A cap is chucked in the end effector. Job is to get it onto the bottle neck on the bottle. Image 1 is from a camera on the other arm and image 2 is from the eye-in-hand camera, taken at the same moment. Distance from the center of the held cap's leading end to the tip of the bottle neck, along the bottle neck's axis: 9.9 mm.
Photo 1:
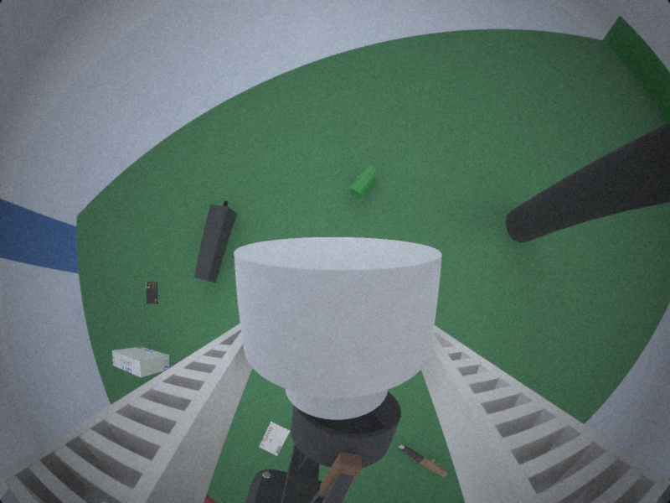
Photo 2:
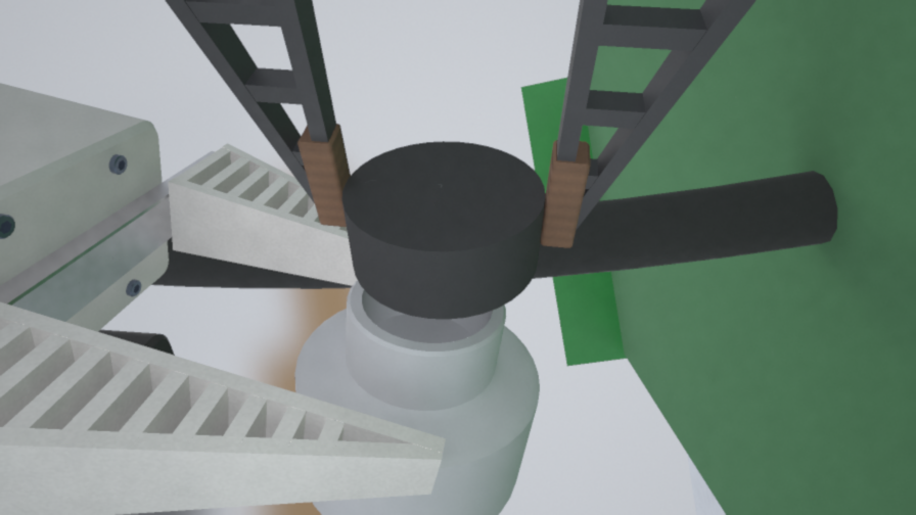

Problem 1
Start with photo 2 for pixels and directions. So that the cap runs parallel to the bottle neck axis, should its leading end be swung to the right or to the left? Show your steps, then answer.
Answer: Leading end at (445, 254)
10 mm back along its center line: (444, 217)
If it were straight, that would be at (450, 214)
The difference has a component of 5.5 px to the left
At about 4.71 px/mm, that's 5.5 / 4.71 = 1.2 mm
Its tail end leans asin(1.2 / 10) = 7° that way, so its leading end points to the right
Answer: left

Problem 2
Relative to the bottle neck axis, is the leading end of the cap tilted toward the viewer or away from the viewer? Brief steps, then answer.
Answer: If it were straight, the cap would be seen about 59° from end-on
It's seen about 51° from end-on
Its tail end leans 59 - 51 = 8° toward the viewer, so its leading end points away from the viewer
Answer: away

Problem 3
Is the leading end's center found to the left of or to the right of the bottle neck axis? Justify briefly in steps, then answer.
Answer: Leading end at (445, 254), bottle neck at (427, 300)
Gap along the axis ≈ 9.9 mm
Pushed straight on, it lands at (440, 290)
Its miss has a component of 11.7 px to the right
Scale that way ≈ 4.38 px/mm
Offset = 11.7 / 4.38 = 2.7 mm
Answer: right

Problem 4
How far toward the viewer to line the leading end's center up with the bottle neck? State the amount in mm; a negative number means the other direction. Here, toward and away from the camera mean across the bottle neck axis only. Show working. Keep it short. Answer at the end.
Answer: Photo 2: leading end at (445, 254), bottle neck at (427, 300)
Photo 1: leading end at (348, 401), bottle neck at (336, 385)
Let g be the gap along the axis, d the offset away from photo 2's camera, and s the offset to the right in photo 2
s ≈ 2.7 mm
In photo 2 it looks 10.6 mm out along the axis: 0.81 g + 0.59 d - 0.01 s = 10.6
In photo 1 it looks 4.7 mm across the axis (right is positive): 0.99 d + 0.1 s = 4.7
Solving: g = 9.9 mm, d = 4.5 mm
Answer: 4.5
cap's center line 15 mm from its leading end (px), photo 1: (341, 429)
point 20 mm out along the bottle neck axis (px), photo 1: (336, 423)
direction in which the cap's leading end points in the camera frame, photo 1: [0.16, -0.98, -0.05]
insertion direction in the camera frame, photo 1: [0.01, -0.99, -0.15]
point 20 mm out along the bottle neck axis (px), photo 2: (436, 221)
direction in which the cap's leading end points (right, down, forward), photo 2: [0.00, 0.77, 0.64]
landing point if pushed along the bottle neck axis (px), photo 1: (349, 382)

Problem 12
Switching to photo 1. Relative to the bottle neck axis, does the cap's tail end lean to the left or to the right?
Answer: left

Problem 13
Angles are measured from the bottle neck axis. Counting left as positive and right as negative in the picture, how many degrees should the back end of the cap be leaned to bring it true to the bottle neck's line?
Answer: -9°

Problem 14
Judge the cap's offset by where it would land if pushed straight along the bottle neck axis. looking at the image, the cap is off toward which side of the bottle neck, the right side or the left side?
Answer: the right side

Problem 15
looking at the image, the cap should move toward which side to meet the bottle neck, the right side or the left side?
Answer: the left side
